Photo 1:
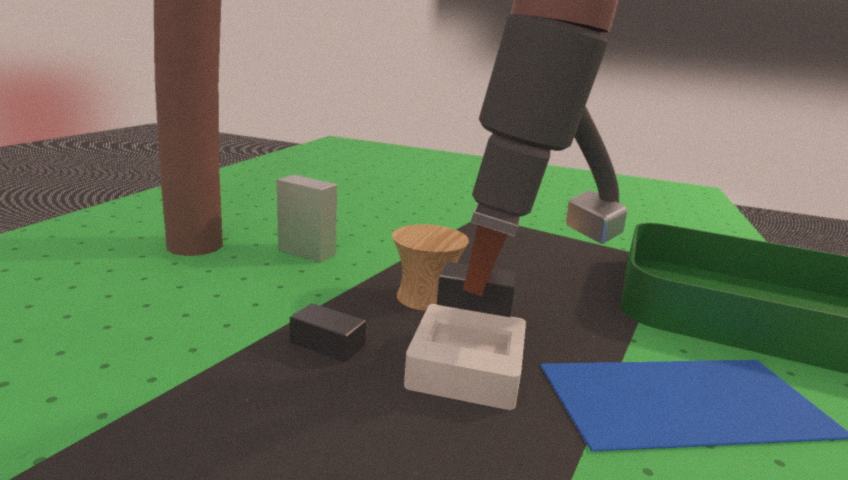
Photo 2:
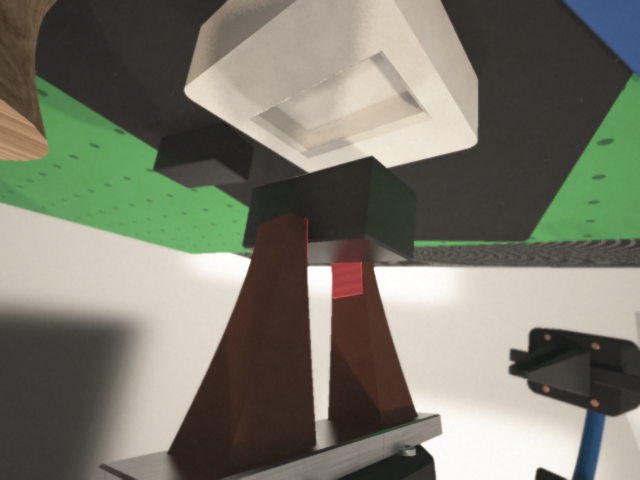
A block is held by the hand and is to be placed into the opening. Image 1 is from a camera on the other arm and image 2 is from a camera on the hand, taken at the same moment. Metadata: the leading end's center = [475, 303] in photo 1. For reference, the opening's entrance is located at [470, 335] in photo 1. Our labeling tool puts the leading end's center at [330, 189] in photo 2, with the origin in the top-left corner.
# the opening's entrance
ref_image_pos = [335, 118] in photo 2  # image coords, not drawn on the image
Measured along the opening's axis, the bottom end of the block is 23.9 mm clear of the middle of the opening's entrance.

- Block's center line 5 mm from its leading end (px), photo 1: [476, 295]
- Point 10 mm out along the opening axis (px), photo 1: [472, 322]
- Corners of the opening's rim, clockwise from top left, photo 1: [438, 320], [509, 332], [505, 353], [429, 339]
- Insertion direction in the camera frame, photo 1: [-0.07, 0.93, 0.35]
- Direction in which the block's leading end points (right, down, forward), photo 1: [-0.07, 0.93, 0.35]
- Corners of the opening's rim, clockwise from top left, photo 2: [256, 119], [378, 59], [423, 117], [308, 155]
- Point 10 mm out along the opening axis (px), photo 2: [331, 146]
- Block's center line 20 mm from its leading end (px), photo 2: [321, 253]
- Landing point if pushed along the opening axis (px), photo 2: [338, 119]
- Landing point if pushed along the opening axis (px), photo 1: [471, 336]
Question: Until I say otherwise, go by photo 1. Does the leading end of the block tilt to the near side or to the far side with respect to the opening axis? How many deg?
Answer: 0°
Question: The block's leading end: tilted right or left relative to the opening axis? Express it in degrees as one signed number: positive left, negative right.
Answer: 0
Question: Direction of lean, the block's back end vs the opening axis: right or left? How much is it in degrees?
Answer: 0°
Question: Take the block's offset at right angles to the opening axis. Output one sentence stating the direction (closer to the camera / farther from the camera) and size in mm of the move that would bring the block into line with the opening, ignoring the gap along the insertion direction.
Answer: Move it 1.1 mm farther from the camera.
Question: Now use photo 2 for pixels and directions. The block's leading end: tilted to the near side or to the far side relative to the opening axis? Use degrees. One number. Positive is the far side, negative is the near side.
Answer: 0
